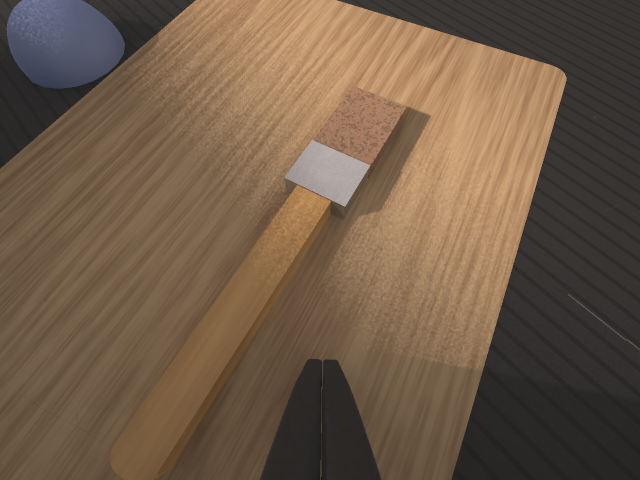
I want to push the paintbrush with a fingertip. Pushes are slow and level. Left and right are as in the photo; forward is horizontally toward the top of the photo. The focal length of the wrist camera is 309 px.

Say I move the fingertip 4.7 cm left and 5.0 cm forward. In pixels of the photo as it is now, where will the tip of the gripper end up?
(215, 249)

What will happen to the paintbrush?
It slides, and turns clockwise by about 25° (seen from above).

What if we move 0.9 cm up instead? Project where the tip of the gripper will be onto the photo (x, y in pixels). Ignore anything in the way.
(322, 372)

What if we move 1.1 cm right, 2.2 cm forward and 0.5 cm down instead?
(347, 315)

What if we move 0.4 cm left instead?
(310, 372)

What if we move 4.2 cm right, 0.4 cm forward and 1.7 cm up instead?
(448, 357)
